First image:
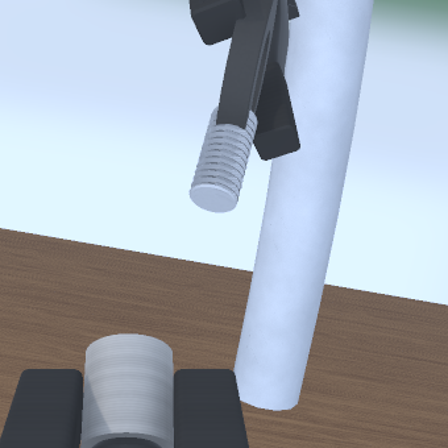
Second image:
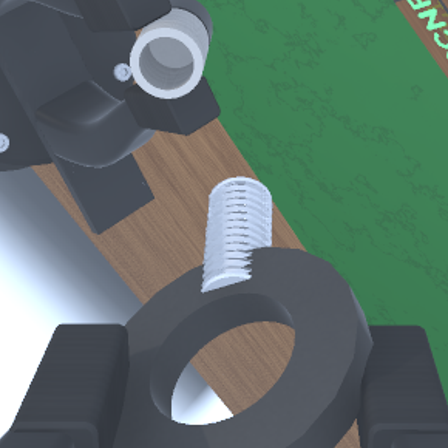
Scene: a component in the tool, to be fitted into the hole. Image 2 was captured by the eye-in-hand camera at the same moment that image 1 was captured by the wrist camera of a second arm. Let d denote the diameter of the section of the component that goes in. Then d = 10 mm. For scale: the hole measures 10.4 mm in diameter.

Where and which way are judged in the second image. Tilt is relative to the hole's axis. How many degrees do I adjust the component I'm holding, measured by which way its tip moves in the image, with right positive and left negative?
3.4°
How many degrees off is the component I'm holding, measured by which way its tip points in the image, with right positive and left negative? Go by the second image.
-3.4°
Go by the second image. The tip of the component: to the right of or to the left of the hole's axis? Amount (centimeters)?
Right, 1.7 cm
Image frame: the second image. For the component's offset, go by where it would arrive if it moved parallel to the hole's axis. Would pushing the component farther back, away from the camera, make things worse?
Yes
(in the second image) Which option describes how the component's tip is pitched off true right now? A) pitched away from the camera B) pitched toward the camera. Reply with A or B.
B
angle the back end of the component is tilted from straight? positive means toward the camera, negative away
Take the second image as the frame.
-15.8°
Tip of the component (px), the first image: [212, 200]
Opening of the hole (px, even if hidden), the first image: [129, 354]
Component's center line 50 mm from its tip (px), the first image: [261, 17]
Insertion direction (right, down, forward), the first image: [0.00, 0.82, -0.58]
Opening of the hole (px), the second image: [166, 63]
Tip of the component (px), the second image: [241, 199]
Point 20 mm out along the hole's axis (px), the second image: [153, 97]
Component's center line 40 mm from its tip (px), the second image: [228, 415]
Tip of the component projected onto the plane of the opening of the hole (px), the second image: [248, 115]
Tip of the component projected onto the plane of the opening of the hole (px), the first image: [222, 382]
